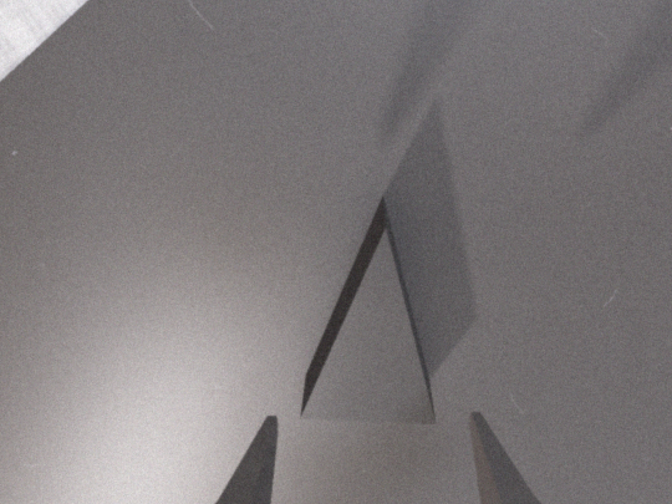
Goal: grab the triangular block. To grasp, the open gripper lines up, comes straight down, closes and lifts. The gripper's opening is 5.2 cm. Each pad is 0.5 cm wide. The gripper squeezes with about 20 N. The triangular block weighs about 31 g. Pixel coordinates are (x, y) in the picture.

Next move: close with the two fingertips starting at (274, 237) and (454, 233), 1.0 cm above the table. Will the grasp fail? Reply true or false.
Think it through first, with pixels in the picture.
Way in: clear.
The fingers overlap it by 1.0 cm from their tips.
Width at the pads: 0.8 cm
Once gripped, the pads press on it about 20° from head-on.
Weight: about 31 g
Center of mass: (372, 344), 4.1 cm horizontally from the middle of where it's gripped
The pads can hold that.
Answer: false
